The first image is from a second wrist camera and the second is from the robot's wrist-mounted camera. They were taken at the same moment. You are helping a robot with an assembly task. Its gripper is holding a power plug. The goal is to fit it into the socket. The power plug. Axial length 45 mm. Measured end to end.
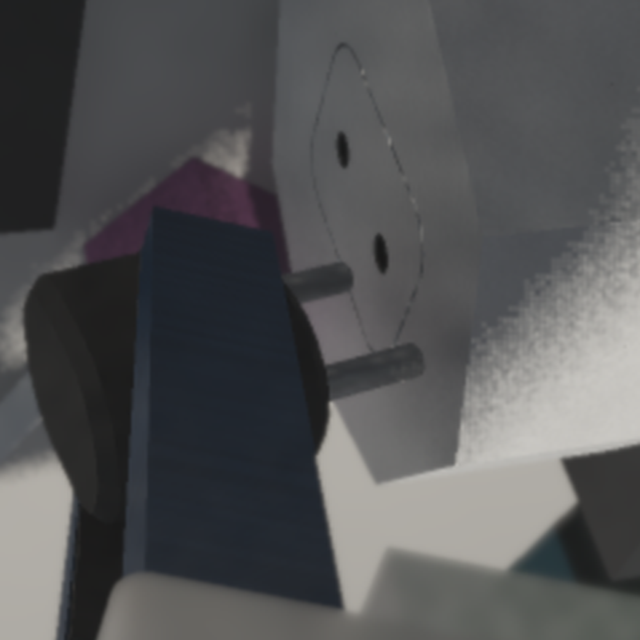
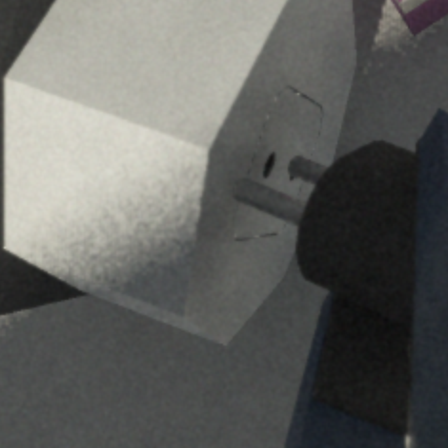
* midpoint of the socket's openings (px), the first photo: (361,200)
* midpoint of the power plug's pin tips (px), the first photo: (381,315)
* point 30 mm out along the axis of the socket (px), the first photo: (159,221)
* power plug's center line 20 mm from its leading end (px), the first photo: (245,350)
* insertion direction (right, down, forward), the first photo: [0.98, -0.08, 0.20]
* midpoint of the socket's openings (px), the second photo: (282,167)
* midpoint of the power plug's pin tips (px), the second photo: (267,175)
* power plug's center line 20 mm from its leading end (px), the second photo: (359,213)
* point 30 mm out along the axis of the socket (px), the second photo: (410,212)
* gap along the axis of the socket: 3.6 mm
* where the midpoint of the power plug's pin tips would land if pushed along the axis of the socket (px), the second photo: (249,169)
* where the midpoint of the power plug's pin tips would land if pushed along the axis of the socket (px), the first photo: (406,312)

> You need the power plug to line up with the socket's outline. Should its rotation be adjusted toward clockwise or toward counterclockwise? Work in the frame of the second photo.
It should be adjusted toward clockwise.

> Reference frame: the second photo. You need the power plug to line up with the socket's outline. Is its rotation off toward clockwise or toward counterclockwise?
It's off toward counterclockwise.

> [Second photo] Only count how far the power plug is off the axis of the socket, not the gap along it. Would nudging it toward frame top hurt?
No

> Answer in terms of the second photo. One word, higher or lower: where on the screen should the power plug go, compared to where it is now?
higher

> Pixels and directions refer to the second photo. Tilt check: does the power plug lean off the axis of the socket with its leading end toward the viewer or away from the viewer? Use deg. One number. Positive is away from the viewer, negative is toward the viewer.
9

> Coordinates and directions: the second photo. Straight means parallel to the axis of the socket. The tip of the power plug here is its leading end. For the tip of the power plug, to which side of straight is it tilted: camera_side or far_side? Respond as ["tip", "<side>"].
["tip", "far_side"]

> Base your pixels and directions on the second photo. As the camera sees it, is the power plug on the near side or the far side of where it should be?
the near side

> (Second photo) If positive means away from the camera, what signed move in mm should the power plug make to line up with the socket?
+20.0 mm

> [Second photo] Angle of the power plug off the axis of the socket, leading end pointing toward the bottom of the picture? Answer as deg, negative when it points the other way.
-3

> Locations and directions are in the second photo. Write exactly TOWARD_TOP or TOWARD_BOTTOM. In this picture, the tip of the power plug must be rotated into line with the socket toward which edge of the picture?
TOWARD_BOTTOM
